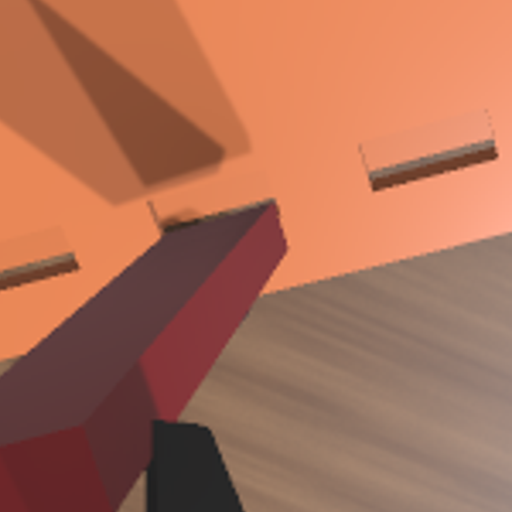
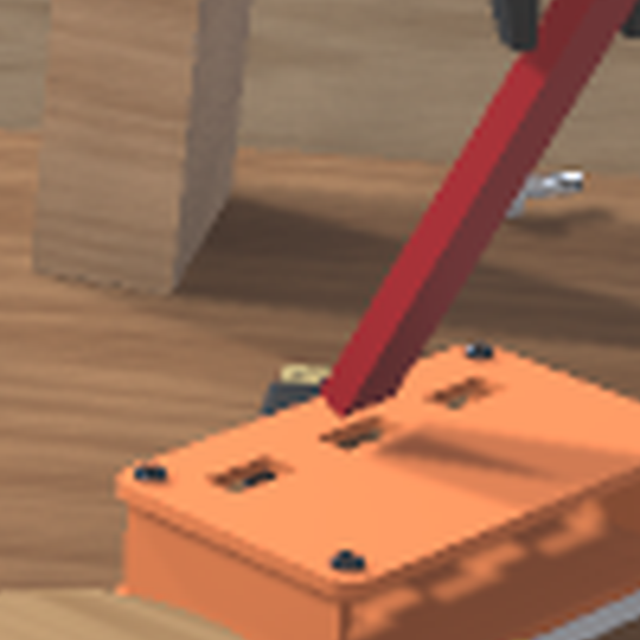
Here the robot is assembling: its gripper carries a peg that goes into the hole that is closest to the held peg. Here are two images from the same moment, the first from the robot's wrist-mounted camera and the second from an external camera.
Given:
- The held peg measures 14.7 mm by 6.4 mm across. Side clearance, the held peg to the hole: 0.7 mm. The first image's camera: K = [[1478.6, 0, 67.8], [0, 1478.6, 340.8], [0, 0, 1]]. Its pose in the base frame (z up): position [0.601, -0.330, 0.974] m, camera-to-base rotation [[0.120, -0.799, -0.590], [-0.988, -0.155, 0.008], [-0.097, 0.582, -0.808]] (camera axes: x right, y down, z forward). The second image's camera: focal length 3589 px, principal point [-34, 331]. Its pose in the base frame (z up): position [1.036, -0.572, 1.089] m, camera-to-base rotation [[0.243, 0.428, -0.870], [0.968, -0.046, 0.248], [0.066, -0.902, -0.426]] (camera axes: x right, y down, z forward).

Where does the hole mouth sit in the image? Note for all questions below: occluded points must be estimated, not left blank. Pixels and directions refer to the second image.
[361, 432]
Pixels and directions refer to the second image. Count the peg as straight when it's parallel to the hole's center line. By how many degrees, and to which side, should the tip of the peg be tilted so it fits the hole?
22° to the right
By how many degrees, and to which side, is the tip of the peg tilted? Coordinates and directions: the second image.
22° to the left
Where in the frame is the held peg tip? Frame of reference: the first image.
[226, 241]
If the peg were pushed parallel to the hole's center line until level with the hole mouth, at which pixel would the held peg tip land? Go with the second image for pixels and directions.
[353, 433]
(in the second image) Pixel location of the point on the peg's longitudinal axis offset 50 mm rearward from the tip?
[478, 193]
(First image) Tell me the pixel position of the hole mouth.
[213, 208]
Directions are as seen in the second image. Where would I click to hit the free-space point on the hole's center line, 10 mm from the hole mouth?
[364, 381]
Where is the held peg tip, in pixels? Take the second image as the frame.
[356, 395]
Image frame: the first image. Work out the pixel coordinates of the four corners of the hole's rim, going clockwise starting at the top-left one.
[146, 201], [264, 168], [281, 216], [165, 247]
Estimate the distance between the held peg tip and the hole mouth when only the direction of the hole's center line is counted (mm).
7.4 mm
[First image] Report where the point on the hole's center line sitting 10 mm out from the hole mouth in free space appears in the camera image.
[214, 253]
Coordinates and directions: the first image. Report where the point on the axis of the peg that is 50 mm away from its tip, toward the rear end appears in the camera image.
[146, 330]
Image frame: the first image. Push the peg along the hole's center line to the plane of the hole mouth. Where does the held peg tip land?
[225, 208]
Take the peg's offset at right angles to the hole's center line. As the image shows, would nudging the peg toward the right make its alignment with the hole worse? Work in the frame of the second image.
No
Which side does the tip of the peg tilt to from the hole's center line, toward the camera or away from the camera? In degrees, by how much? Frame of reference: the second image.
Away, 18°
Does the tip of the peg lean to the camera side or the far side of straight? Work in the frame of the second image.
It leans to the far side, by 18°.
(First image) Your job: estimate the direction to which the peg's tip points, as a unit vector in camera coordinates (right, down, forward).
[0.25, -0.23, 0.94]
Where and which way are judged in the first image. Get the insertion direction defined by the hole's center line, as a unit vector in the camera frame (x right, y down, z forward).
[0.07, -0.64, 0.77]
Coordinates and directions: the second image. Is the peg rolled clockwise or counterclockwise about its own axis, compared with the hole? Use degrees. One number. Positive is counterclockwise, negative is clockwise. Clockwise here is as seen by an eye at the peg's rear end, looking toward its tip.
+2
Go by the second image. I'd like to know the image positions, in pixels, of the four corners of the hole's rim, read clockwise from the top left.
[314, 437], [375, 414], [408, 427], [347, 451]
